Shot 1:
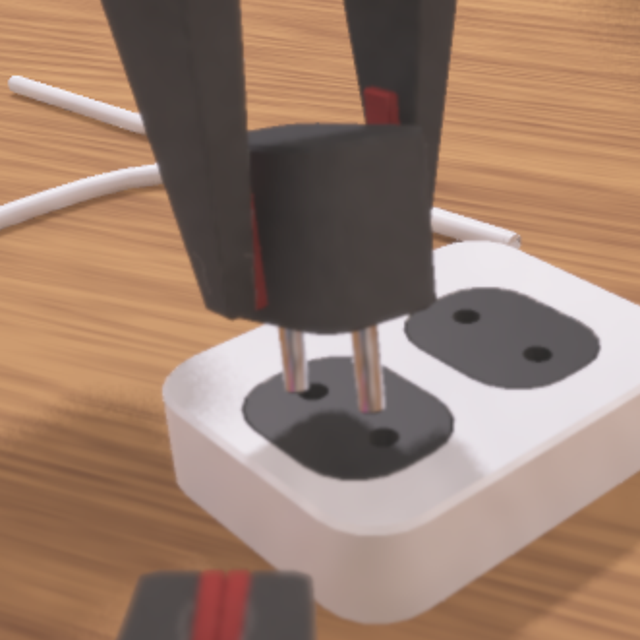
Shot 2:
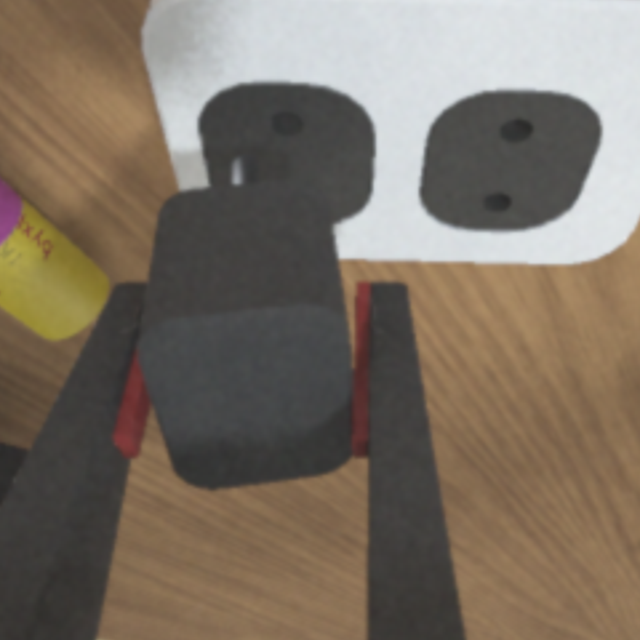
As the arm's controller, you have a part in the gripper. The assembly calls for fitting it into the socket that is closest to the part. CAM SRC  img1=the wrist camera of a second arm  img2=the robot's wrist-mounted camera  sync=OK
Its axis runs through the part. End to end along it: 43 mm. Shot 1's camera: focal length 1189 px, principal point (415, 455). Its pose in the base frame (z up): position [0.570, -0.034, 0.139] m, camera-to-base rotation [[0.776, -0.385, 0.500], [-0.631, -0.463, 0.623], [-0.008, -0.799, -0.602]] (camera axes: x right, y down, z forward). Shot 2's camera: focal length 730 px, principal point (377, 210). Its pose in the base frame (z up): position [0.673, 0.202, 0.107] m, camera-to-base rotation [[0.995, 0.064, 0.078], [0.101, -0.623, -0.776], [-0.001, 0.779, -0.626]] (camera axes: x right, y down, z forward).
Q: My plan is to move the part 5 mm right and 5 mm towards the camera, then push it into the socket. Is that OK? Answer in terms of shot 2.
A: Not yet. Swing the part's tail end 6° left and 15° away from the camera, pivoting on its tip. Roll it 2° clockwise, as seen from its tail end. Then make that move, and push it straight in.
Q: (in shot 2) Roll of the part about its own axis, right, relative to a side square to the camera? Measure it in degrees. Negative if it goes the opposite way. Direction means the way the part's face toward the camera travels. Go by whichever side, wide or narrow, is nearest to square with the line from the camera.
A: -6
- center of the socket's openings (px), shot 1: (347, 413)
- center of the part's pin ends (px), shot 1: (333, 400)
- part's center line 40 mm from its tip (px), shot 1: (307, 153)
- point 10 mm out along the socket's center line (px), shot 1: (344, 365)
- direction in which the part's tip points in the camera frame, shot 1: [0.08, 0.93, 0.36]
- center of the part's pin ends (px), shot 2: (253, 209)
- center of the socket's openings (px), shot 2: (289, 162)
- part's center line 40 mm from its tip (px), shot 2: (256, 392)
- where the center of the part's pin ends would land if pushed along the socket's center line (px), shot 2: (258, 176)
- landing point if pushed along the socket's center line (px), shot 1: (335, 437)
